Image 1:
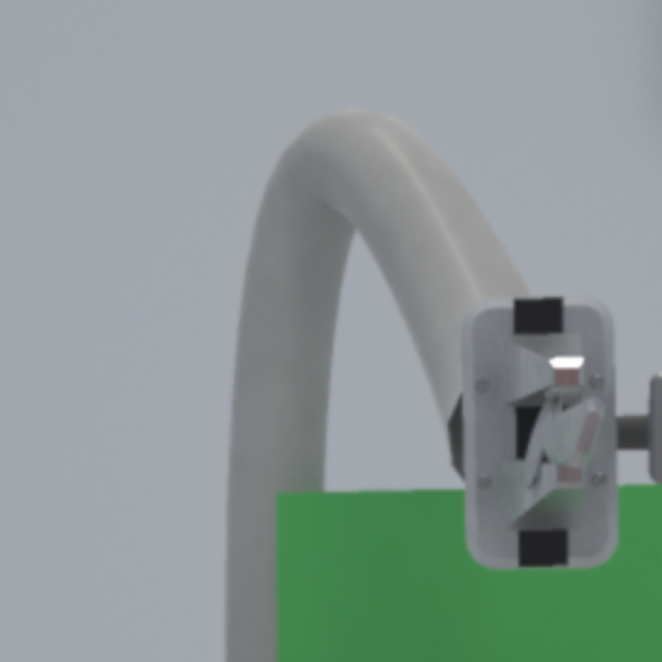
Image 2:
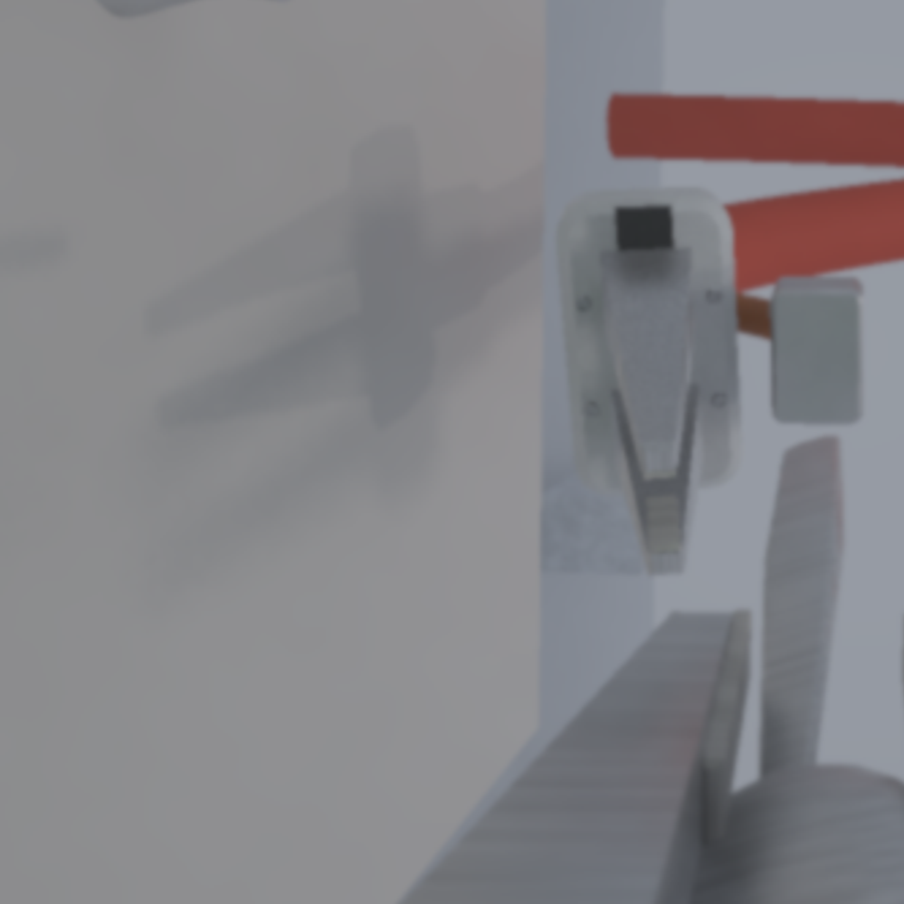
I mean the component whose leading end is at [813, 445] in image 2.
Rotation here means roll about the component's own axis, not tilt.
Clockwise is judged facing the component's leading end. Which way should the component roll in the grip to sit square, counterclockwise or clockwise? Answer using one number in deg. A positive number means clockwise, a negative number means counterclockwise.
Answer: -19
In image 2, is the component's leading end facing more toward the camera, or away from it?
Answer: away
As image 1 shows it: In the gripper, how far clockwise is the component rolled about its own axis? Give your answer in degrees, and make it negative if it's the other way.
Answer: +19
